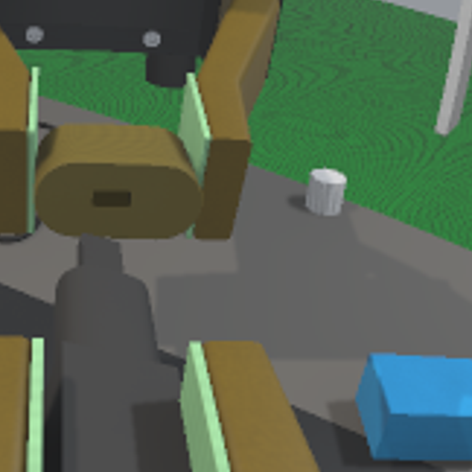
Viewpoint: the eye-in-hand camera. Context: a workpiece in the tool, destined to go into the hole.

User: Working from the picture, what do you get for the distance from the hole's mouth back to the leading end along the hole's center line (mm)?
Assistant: 11.9

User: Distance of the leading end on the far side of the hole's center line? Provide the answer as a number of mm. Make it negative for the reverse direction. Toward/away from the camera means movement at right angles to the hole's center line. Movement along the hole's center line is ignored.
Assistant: 1.6

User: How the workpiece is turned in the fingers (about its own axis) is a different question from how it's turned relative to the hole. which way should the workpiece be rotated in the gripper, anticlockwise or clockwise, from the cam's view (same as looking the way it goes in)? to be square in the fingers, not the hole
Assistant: anticlockwise

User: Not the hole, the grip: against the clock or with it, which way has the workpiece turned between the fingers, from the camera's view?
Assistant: with

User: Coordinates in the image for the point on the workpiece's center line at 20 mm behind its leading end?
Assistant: (104,318)

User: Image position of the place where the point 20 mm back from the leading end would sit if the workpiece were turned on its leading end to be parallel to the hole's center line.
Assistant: (105,318)

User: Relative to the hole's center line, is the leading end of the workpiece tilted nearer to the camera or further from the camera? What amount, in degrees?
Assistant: 0°

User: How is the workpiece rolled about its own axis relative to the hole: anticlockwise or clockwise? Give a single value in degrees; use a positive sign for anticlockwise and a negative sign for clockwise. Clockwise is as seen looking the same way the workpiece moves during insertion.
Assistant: -14

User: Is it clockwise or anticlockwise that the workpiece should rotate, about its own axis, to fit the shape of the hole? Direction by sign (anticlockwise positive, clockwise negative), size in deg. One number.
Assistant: 14

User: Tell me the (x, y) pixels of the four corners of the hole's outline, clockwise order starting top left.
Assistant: (92,190), (131,191), (130,207), (92,206)

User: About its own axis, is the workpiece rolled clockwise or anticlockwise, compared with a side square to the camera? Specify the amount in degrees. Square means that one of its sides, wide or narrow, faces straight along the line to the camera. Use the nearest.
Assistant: 21° clockwise

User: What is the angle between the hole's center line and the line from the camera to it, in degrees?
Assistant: 27

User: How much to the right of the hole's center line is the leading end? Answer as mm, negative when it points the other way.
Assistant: -3.0

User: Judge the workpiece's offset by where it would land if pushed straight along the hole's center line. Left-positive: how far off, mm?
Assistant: 3.0 mm

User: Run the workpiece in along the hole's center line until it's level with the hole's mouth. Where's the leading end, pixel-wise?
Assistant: (95,209)

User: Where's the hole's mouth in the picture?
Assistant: (111,198)

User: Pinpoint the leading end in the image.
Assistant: (98,244)
